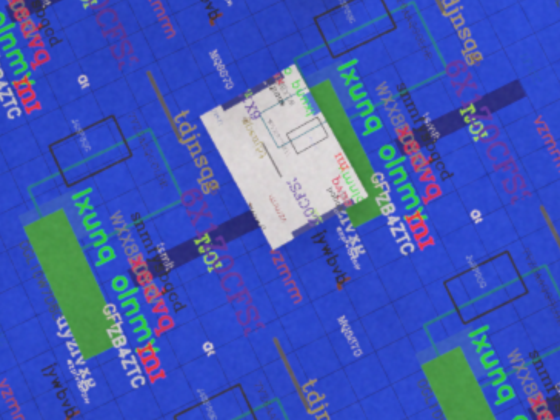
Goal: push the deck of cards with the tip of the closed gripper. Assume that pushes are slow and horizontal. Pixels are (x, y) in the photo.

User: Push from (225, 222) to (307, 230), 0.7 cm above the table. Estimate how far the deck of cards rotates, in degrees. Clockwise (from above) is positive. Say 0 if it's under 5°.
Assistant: -28
